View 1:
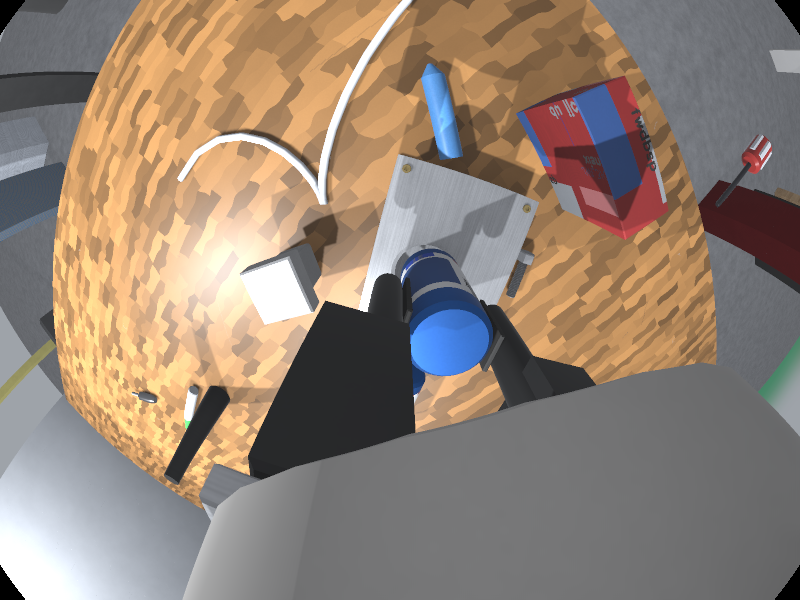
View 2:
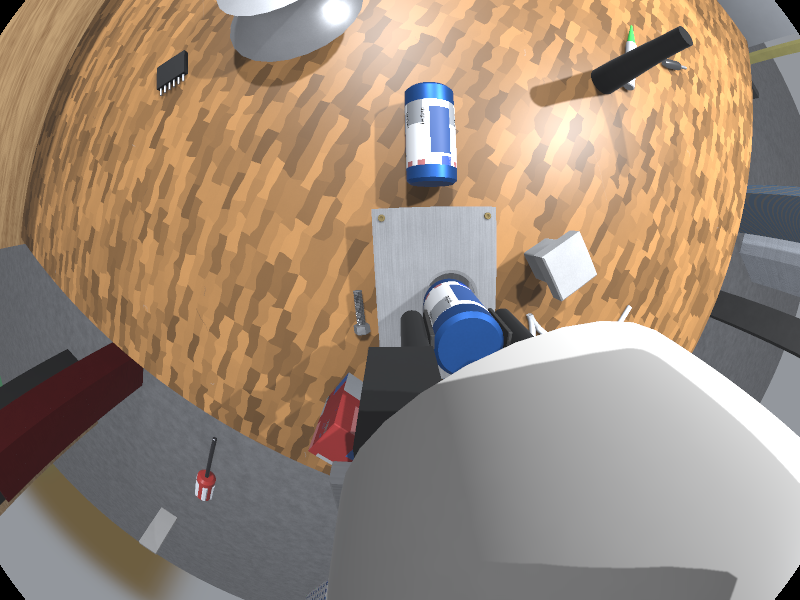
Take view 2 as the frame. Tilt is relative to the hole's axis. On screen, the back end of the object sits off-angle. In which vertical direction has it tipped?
Down
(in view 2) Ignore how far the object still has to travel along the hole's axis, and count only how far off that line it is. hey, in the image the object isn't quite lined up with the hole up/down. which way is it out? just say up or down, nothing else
down
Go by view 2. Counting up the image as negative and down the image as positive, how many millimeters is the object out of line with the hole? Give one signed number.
+1 mm
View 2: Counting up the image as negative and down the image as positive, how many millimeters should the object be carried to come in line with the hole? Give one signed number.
-1 mm
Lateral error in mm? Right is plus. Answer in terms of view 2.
-2 mm
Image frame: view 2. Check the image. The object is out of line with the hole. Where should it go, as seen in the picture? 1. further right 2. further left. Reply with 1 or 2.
1
